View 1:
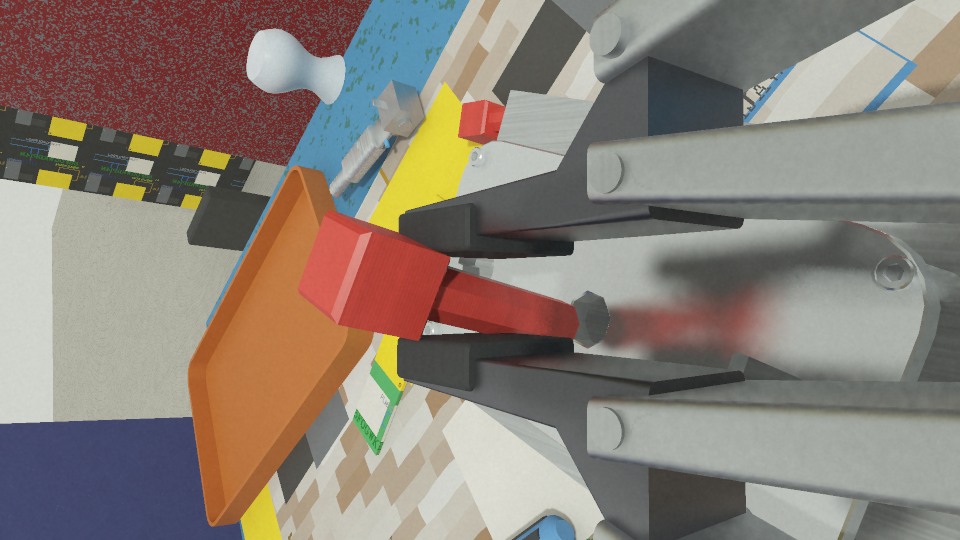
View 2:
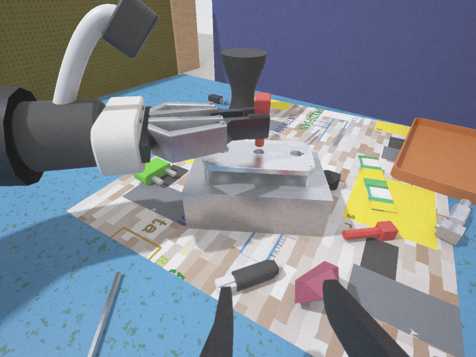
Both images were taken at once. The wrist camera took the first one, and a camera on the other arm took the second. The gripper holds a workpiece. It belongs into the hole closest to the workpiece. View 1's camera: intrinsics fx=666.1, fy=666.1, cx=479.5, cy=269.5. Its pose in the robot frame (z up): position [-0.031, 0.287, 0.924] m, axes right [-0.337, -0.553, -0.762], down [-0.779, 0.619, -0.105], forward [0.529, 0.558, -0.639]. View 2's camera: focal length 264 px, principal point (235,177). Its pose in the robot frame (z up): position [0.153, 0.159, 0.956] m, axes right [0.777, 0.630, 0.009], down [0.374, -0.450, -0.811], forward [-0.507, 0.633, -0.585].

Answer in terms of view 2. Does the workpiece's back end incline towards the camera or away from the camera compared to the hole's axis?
Towards
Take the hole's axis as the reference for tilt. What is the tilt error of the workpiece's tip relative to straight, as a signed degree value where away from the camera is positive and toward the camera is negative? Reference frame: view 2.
+7°
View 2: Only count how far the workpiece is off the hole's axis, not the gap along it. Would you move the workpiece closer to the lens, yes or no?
Yes
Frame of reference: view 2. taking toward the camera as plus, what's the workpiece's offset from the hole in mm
-2 mm
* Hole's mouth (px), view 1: (587,319)
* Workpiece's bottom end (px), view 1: (559,325)
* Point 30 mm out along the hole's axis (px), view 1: (473,309)
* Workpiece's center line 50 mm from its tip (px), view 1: (338,265)
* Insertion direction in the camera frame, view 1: [0.76, 0.10, 0.64]
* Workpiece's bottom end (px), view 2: (259,144)
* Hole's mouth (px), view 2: (258,151)
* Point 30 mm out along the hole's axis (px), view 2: (260,124)
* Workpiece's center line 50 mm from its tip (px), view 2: (262,98)
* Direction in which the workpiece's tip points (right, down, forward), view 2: [0.00, 0.73, 0.69]
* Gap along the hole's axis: 8 mm
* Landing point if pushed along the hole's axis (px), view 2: (258,150)
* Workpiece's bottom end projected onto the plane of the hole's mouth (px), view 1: (585,327)
